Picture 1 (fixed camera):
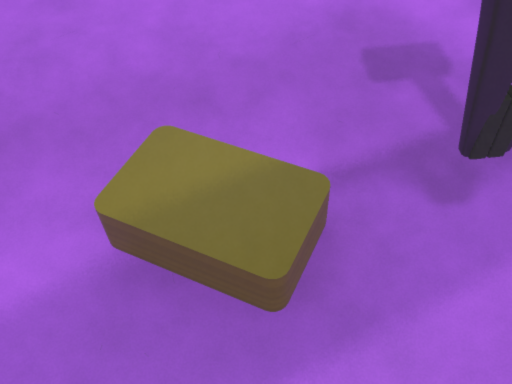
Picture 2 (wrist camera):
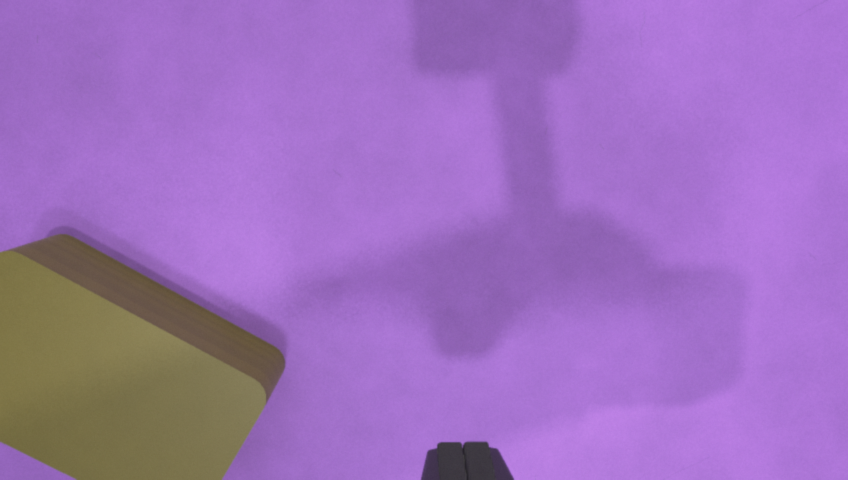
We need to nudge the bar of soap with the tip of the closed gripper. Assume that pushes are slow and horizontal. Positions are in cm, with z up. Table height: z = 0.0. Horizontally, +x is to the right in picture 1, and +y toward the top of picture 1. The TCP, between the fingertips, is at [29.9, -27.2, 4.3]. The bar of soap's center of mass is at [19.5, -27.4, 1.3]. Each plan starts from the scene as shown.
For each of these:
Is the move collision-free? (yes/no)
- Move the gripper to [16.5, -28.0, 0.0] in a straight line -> no
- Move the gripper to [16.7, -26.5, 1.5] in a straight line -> no
